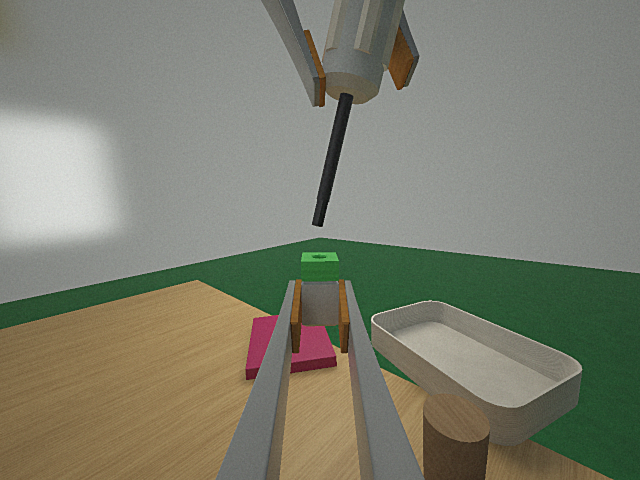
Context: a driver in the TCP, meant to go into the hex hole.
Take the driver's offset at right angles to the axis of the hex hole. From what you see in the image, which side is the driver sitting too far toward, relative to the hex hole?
The left
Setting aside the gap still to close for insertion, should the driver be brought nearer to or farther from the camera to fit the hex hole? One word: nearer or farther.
nearer
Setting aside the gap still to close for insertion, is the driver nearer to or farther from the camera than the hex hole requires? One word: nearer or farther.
farther
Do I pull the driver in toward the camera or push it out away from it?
Pull it in toward the camera, 9.5 mm.
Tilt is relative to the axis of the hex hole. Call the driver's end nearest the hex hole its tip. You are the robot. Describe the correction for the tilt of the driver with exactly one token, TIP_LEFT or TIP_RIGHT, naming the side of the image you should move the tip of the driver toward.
TIP_RIGHT
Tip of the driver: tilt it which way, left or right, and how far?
13° to the right
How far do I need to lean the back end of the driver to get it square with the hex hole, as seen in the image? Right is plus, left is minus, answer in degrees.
-13°
